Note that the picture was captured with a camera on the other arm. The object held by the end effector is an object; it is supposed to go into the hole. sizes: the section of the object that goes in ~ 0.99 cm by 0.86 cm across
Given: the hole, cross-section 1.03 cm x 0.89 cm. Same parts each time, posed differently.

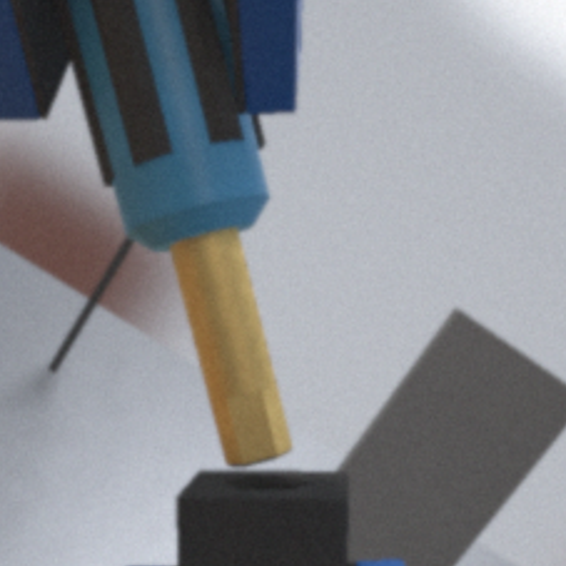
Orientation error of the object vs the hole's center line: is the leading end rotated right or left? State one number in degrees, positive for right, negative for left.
+14

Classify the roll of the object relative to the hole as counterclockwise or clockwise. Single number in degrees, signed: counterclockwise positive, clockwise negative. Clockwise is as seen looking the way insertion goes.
+8
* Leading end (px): [260, 459]
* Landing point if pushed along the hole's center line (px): [260, 478]
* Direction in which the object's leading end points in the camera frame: [0.25, 0.96, 0.15]

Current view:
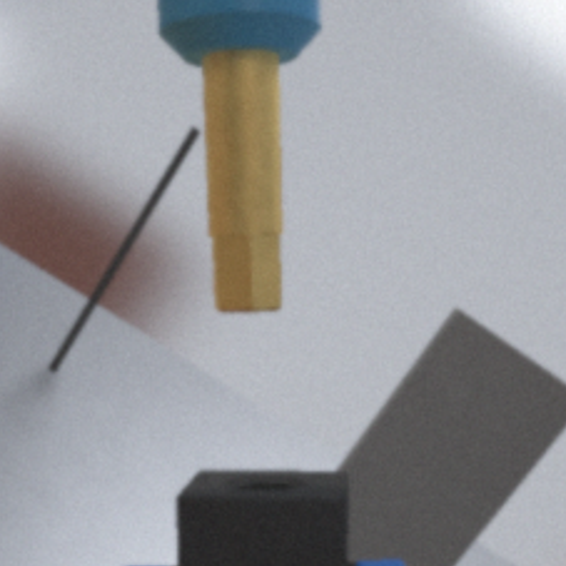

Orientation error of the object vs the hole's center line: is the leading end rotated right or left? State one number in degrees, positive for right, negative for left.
+1

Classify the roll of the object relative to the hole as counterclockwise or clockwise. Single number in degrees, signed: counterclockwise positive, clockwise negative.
-16
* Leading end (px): [247, 311]
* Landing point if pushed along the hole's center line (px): [248, 483]
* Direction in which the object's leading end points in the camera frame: [0.03, 0.97, 0.22]

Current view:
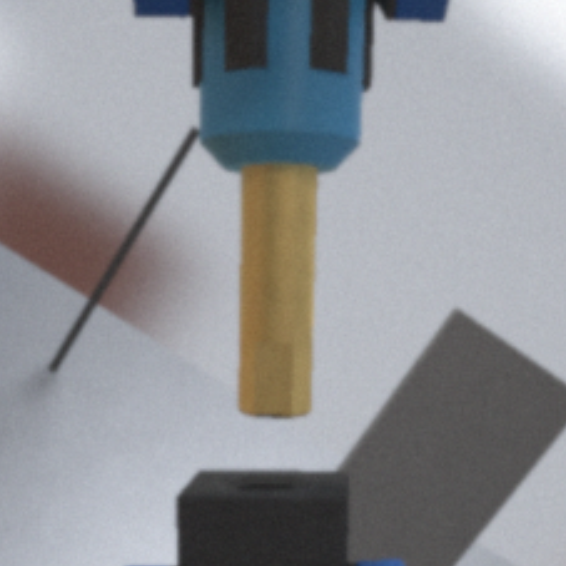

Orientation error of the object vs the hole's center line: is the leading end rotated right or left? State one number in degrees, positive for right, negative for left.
-1

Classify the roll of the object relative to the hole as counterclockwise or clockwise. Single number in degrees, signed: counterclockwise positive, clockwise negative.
+1
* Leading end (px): [274, 414]
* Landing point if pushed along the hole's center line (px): [274, 486]
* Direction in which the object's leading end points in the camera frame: [-0.01, 0.98, 0.20]

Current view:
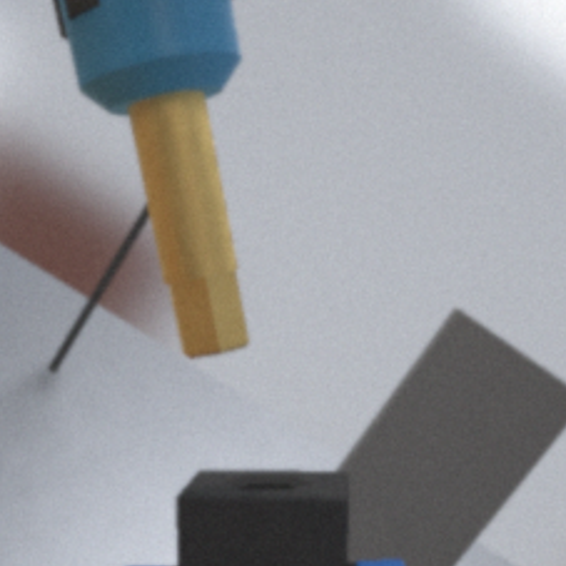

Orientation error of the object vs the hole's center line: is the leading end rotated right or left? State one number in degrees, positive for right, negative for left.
+11

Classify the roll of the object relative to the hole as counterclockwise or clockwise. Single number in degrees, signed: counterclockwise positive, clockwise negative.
-15
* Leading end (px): [216, 351]
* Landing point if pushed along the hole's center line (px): [217, 487]
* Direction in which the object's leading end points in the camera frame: [0.19, 0.95, 0.24]

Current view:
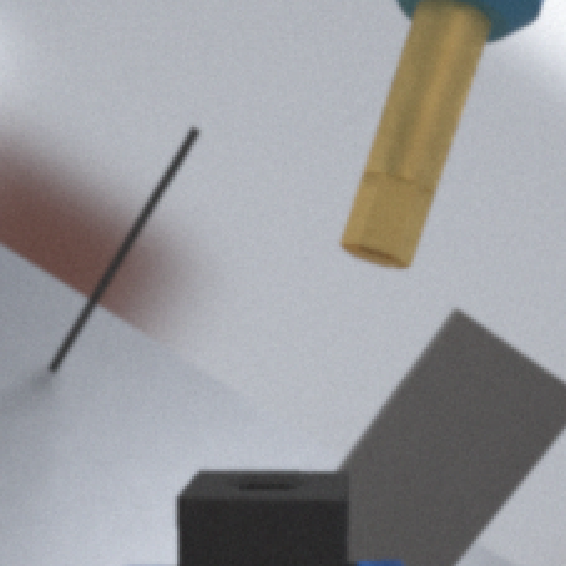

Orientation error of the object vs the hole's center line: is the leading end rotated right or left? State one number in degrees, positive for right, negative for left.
-18

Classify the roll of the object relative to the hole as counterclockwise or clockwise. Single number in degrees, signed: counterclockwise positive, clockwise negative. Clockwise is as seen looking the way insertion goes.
0
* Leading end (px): [373, 259]
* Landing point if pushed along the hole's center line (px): [369, 485]
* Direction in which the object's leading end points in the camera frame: [-0.30, 0.95, 0.12]

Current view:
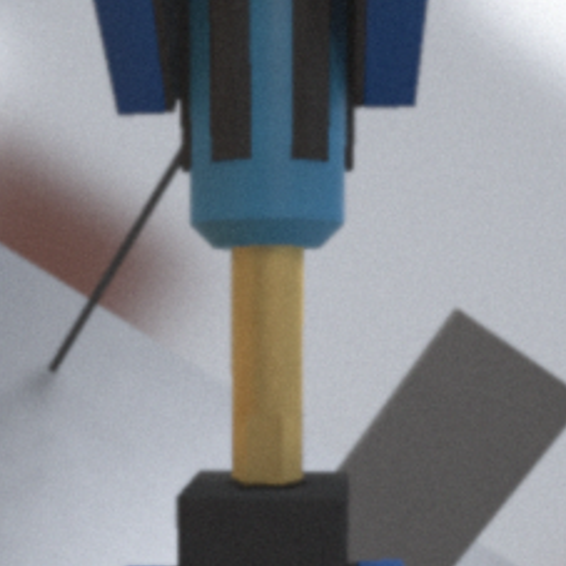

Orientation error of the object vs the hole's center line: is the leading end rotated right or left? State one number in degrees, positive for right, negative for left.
0

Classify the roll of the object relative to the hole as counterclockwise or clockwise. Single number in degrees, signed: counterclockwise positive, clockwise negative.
0
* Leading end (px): [267, 481]
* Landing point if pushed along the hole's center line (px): [267, 482]
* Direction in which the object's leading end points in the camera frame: [0.01, 0.98, 0.19]

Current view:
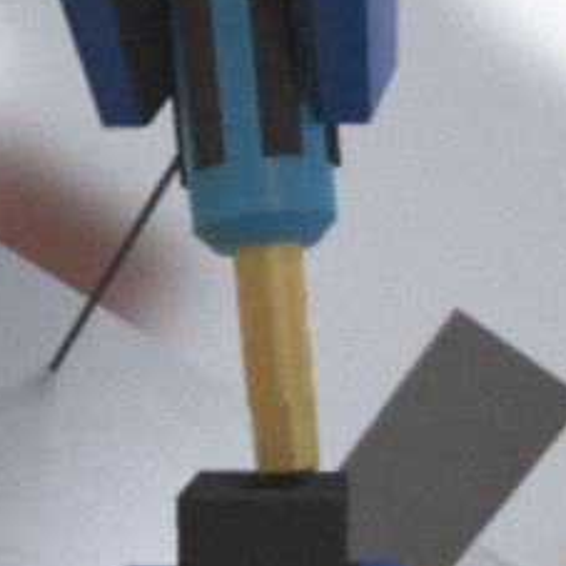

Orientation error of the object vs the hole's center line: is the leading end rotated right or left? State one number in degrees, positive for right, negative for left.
+6

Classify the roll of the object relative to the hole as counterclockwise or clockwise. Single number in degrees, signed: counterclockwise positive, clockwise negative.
-14
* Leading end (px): [288, 472]
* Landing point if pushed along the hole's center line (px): [288, 477]
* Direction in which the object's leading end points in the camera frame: [0.10, 0.99, 0.09]

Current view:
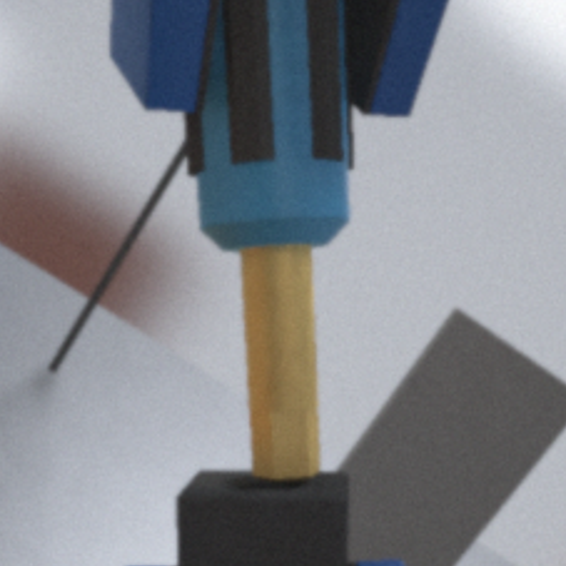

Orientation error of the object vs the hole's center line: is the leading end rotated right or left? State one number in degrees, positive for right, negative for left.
+3

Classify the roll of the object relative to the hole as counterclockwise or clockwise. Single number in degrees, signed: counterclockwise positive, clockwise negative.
+13
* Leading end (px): [287, 476]
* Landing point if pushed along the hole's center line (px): [287, 479]
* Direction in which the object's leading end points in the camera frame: [0.06, 0.98, 0.18]
